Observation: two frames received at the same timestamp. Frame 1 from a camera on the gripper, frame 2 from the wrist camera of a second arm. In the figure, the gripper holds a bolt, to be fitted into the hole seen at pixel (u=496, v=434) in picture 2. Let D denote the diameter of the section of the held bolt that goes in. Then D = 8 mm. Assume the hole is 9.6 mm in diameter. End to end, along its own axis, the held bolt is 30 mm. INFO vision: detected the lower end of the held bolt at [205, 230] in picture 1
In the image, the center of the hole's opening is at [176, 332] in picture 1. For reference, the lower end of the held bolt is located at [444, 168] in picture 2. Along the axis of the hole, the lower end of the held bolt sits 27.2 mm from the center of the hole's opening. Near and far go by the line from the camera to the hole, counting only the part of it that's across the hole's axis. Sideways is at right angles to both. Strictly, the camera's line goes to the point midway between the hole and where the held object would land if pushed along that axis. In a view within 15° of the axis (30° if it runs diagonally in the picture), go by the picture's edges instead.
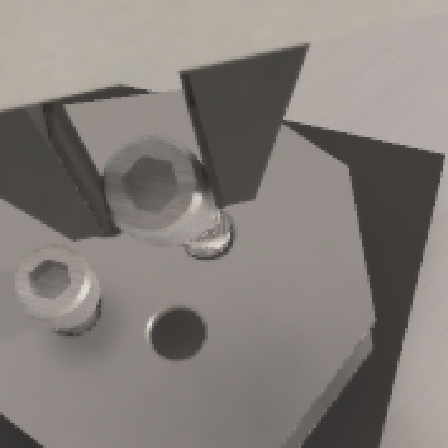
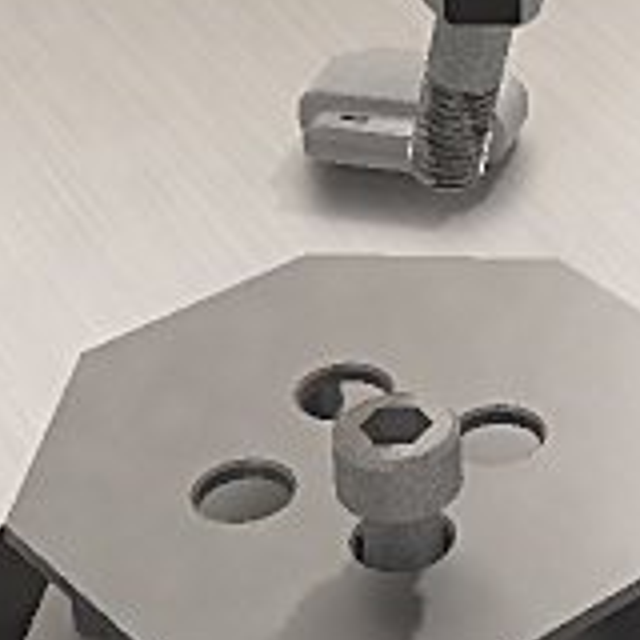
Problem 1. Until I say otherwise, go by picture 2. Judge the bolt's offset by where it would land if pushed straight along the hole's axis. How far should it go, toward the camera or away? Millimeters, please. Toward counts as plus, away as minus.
+9.9 mm

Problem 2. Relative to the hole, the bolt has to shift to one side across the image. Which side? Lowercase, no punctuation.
right

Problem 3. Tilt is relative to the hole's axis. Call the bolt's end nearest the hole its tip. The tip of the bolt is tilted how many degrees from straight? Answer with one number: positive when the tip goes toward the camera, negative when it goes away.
-8°

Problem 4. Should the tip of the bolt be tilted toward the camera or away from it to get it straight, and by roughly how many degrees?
Toward the camera, 8°

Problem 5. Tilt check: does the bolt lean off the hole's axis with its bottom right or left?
Left

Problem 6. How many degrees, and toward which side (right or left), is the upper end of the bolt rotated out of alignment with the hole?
11° to the right
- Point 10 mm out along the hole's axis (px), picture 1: [167, 313]
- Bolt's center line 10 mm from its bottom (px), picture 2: [459, 94]
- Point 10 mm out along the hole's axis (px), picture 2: [492, 357]
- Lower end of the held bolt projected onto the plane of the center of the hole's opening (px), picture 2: [455, 382]
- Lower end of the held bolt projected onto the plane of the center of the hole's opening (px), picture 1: [226, 293]
